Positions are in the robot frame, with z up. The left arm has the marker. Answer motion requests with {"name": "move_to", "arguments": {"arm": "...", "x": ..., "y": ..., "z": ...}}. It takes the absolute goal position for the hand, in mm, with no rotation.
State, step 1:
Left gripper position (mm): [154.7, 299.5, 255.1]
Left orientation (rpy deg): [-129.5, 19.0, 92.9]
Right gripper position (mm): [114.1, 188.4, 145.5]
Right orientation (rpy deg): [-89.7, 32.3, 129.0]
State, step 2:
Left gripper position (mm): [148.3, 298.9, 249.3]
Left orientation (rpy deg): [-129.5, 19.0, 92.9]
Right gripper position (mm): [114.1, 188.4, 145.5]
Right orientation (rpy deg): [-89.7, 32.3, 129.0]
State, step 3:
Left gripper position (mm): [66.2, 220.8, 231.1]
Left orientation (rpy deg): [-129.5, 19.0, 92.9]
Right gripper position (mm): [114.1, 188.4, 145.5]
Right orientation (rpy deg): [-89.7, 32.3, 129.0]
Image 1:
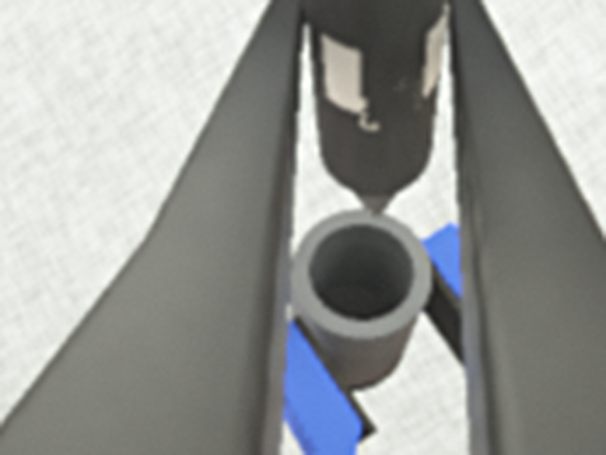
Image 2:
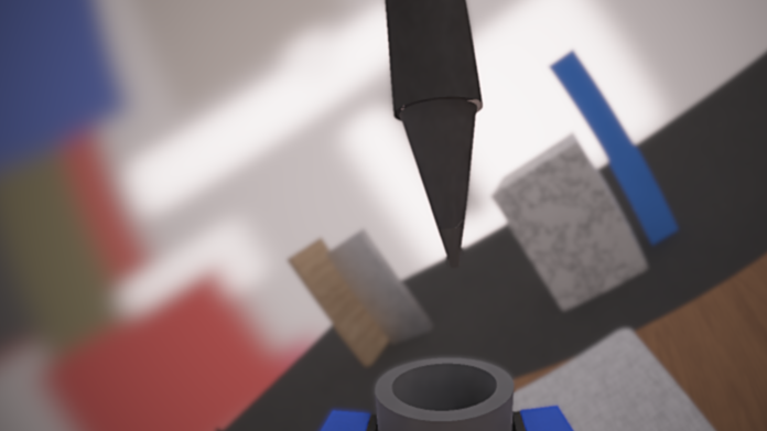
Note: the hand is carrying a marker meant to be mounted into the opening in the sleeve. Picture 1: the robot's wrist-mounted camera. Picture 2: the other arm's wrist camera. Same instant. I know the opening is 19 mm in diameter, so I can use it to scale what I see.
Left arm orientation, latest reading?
[-129.5, 19.0, 92.9]
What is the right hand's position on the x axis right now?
114.1 mm
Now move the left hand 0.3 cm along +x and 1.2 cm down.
{"name": "move_to", "arguments": {"arm": "left", "x": 69.2, "y": 220.8, "z": 219.1}}
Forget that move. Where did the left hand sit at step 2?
[148.3, 298.9, 249.3]
